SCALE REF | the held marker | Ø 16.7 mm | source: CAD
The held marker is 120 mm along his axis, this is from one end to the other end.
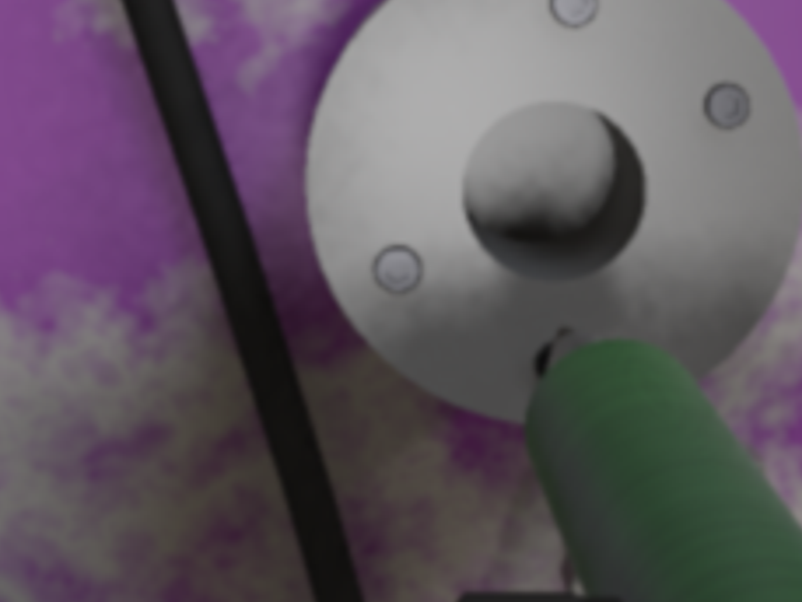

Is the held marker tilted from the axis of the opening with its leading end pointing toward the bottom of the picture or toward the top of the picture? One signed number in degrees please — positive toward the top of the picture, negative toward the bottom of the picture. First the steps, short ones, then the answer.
Leading end at (564, 334)
50 mm back along its center line: (644, 477)
If it were straight, that would be at (615, 438)
The difference has a component of 41.7 px toward the bottom of the picture
At about 11.38 px/mm, that's 41.7 / 11.38 = 3.7 mm
Its tail end leans asin(3.7 / 50) = 4° that way, so its leading end points toward the top of the picture
Answer: 4
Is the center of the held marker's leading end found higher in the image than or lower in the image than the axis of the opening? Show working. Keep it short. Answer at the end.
Leading end at (564, 334), opening at (555, 191)
Gap along the axis ≈ 17.4 mm
Pushed straight in, it lands at (551, 308)
Its miss has a component of 115.9 px toward the bottom of the picture
Scale that way ≈ 8.41 px/mm
Offset = 115.9 / 8.41 = 13.8 mm
Answer: Lower
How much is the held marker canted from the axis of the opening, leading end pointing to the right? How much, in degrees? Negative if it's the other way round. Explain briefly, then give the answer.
Leading end at (564, 334)
50 mm back along its center line: (644, 477)
If it were straight, that would be at (615, 438)
The difference has a component of 28.1 px to the right
At about 11.78 px/mm, that's 28.1 / 11.78 = 2.4 mm
Its tail end leans asin(2.4 / 50) = 3° that way, so its leading end points to the left
Answer: -3
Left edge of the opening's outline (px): (461, 194)
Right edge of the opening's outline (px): (646, 189)
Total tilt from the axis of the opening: 5°
